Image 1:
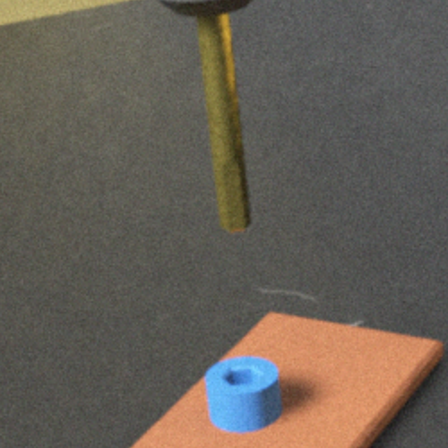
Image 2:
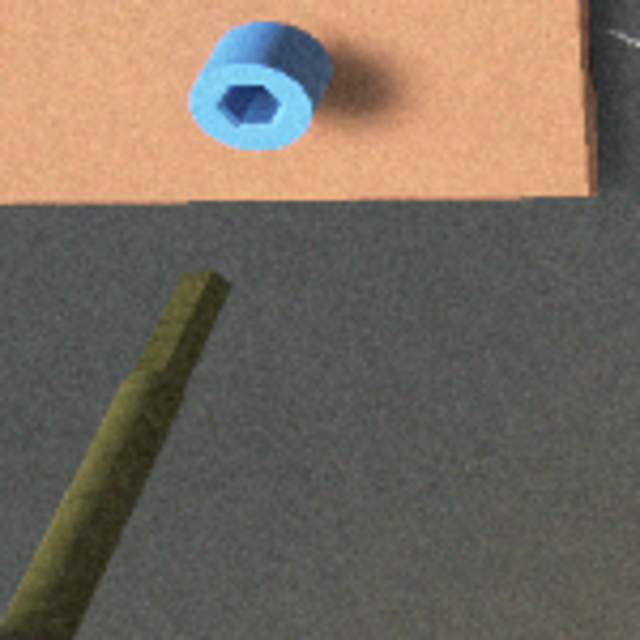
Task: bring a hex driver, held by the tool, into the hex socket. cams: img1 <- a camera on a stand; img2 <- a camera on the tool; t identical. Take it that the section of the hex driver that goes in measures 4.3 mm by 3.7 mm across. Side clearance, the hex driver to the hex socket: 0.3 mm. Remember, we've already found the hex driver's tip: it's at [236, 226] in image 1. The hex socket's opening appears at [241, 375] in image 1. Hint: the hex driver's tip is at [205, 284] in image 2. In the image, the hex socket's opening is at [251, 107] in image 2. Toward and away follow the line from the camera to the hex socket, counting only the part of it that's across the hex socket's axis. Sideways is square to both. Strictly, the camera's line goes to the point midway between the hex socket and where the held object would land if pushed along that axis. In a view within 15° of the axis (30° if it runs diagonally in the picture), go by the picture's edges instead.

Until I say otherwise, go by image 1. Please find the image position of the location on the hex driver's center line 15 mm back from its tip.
[224, 123]
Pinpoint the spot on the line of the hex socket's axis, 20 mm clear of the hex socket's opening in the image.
[226, 246]
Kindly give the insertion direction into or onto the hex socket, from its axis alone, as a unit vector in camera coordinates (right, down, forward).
[0.13, 0.90, 0.41]
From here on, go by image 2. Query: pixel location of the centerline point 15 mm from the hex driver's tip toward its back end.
[125, 448]
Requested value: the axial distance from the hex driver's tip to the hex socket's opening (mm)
21.3
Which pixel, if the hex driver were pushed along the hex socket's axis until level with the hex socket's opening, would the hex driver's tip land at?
[292, 104]
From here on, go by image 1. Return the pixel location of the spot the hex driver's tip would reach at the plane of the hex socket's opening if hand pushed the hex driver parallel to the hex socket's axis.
[251, 362]
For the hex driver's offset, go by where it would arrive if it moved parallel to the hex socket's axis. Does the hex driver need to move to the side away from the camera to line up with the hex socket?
No
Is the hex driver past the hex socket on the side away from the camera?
Yes
